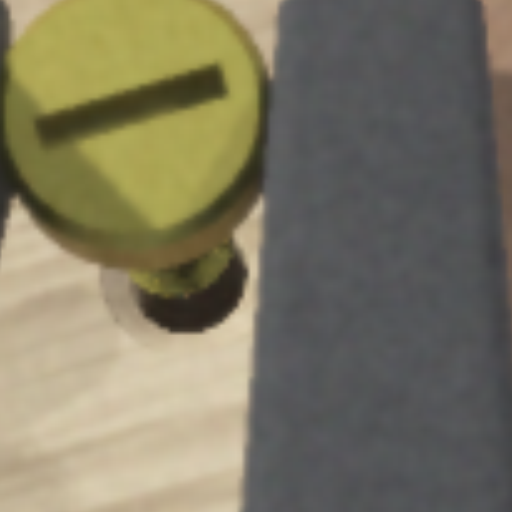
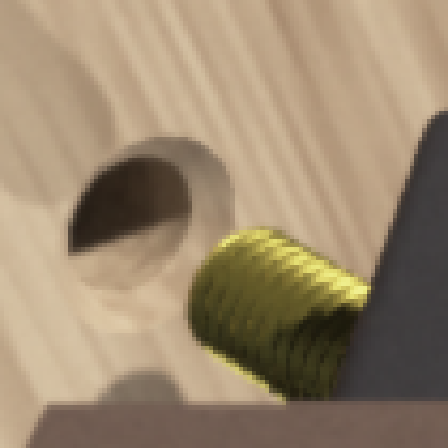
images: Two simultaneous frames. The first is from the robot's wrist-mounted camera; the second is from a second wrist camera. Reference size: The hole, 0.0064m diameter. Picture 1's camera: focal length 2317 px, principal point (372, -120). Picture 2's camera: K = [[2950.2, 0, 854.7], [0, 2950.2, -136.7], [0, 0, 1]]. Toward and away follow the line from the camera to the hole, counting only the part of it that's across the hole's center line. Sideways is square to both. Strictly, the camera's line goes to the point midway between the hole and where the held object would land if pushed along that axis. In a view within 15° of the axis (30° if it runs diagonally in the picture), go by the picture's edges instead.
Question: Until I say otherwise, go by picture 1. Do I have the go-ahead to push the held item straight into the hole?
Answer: Yes. It's lined up and straight, so push it straight in.
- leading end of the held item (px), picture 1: (176, 239)
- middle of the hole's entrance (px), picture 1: (186, 268)
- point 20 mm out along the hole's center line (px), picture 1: (154, 176)
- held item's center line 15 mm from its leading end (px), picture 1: (151, 167)
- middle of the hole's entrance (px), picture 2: (148, 234)
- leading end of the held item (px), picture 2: (241, 290)
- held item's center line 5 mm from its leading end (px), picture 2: (311, 332)
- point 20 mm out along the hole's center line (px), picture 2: (432, 403)
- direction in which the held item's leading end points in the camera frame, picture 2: [-0.71, -0.26, 0.65]
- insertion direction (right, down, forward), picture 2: [-0.72, -0.25, 0.65]
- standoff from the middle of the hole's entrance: 7.0 mm
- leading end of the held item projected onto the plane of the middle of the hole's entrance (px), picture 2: (148, 234)
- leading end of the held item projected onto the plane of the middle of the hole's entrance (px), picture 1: (186, 268)
